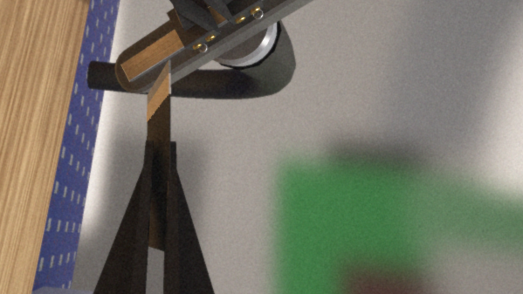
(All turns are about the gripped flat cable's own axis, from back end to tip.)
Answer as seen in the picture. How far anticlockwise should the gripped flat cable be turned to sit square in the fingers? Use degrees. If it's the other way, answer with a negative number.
13

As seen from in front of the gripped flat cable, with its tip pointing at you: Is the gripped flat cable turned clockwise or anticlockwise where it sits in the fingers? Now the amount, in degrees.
13 degrees anticlockwise

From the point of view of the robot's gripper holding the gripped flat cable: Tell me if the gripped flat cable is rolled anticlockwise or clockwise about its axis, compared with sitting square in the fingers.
Clockwise

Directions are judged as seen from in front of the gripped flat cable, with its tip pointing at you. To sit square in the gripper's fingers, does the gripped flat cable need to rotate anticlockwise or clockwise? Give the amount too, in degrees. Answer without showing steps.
13 degrees clockwise
